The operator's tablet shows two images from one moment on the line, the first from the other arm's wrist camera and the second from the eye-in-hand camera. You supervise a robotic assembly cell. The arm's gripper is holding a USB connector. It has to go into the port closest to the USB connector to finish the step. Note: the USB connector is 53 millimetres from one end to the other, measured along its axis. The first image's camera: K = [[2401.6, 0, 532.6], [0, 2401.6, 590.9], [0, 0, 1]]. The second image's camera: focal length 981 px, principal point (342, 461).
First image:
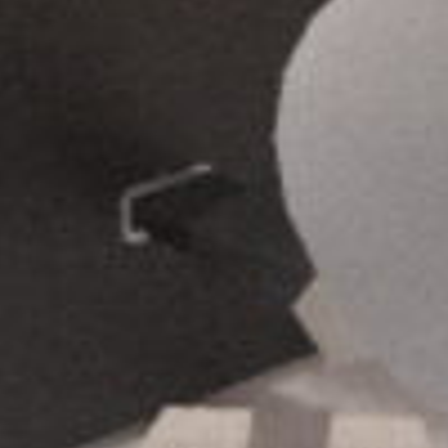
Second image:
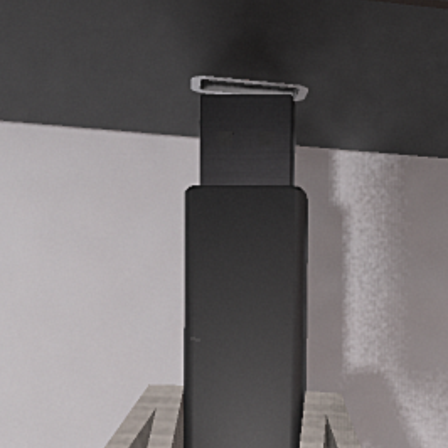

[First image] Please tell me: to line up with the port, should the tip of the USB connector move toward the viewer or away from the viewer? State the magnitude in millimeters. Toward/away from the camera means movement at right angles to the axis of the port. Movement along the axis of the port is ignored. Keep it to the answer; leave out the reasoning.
0 mm
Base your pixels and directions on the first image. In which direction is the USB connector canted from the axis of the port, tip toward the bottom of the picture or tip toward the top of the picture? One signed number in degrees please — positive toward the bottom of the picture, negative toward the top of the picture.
3
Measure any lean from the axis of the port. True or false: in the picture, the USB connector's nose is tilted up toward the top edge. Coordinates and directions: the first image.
False
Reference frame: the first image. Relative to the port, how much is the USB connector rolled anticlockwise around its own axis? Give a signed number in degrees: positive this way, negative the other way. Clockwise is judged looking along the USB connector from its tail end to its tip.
12
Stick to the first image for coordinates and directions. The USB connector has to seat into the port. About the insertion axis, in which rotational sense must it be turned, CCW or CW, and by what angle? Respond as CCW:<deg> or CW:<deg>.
CW:12
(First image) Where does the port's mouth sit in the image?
(168, 203)
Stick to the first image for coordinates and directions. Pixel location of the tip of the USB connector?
(174, 202)
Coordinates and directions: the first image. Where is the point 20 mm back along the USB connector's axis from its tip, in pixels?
(274, 241)
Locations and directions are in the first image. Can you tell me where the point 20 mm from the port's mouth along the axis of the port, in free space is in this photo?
(265, 251)
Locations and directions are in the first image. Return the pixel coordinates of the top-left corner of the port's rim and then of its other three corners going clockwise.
(128, 198), (205, 173), (206, 209), (130, 235)
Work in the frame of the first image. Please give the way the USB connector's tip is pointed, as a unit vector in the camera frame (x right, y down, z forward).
[-0.73, -0.34, 0.59]
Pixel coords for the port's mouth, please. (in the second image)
(249, 88)
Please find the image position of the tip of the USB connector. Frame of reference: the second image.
(248, 98)
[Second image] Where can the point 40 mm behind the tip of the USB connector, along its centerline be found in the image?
(245, 405)
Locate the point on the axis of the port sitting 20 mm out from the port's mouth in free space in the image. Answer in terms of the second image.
(243, 243)
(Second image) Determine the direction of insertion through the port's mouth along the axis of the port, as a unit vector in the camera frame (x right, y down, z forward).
[0.05, -0.99, -0.09]
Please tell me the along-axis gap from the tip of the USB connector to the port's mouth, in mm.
1 mm
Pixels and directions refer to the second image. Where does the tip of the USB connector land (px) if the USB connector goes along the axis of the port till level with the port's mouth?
(248, 87)
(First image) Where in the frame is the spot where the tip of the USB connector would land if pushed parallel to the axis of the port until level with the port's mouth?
(167, 199)
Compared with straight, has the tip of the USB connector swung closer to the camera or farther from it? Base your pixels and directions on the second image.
farther
